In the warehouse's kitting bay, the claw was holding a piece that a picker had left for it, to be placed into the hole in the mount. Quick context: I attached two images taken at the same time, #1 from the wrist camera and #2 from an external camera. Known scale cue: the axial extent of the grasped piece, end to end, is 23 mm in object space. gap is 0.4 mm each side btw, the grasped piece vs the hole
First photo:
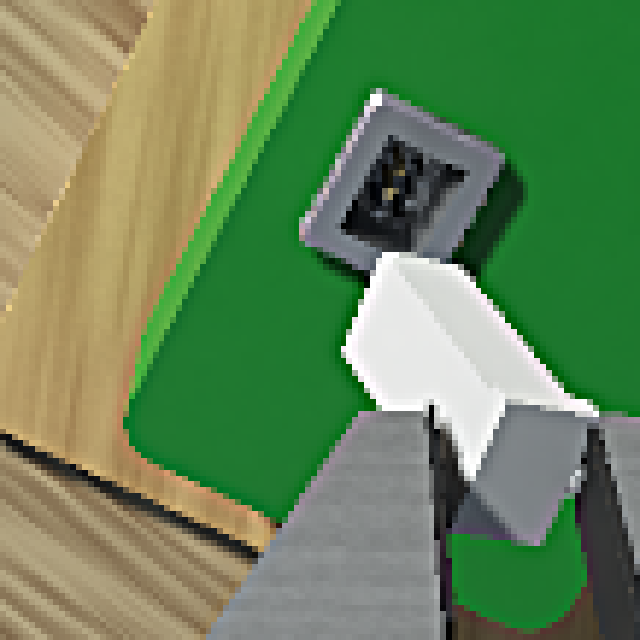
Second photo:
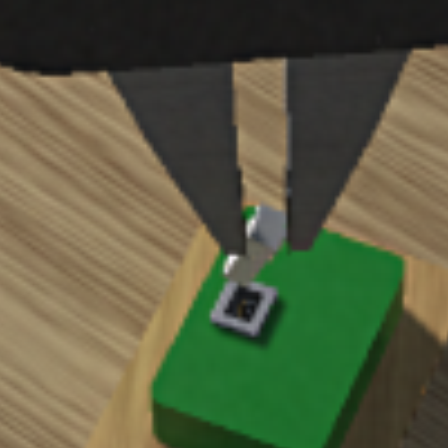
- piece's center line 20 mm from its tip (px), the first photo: [508, 452]
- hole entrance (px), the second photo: [243, 303]
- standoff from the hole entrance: 18.8 mm
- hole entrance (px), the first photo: [402, 201]
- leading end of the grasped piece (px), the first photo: [400, 307]
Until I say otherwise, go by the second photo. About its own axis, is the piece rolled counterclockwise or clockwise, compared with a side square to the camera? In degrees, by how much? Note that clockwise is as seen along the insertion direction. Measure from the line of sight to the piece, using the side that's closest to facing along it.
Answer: Unclear from this view: probably between 16° clockwise and 19° counterclockwise. I'd look again from closer, or from another side.
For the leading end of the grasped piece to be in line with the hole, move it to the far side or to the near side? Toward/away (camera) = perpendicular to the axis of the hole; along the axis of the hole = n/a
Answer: far side
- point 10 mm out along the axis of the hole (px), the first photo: [408, 241]
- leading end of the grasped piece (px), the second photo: [239, 268]
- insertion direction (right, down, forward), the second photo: [0.02, 0.58, 0.82]
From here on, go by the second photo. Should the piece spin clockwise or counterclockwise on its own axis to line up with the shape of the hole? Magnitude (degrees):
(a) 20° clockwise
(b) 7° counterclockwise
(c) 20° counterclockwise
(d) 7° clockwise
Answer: d
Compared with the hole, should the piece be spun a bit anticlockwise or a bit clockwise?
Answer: clockwise
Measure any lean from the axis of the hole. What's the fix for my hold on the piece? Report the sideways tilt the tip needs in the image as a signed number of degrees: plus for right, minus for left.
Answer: 18°
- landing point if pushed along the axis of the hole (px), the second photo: [240, 311]
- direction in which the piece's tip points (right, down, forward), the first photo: [-0.28, -0.45, 0.85]
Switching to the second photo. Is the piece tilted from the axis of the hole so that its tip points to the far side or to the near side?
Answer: far side
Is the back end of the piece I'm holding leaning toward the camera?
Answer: Yes.
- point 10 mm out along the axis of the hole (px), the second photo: [243, 281]
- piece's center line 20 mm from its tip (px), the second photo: [265, 231]
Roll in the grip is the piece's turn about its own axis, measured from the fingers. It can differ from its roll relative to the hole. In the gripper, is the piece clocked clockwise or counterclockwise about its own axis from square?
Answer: clockwise
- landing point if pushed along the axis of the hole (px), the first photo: [389, 225]
